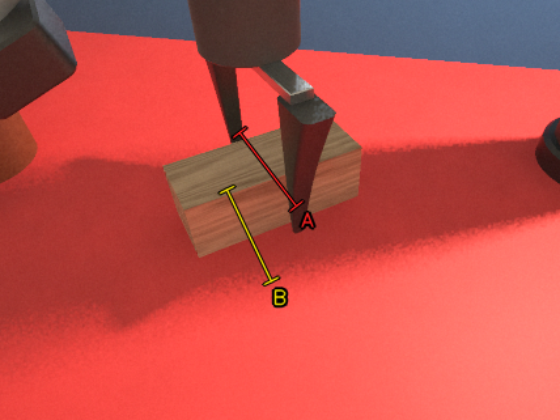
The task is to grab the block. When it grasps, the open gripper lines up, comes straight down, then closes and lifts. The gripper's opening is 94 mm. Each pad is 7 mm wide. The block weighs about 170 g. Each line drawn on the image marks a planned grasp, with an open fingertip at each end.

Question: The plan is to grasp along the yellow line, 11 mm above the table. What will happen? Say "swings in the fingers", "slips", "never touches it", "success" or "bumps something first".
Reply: bumps something first
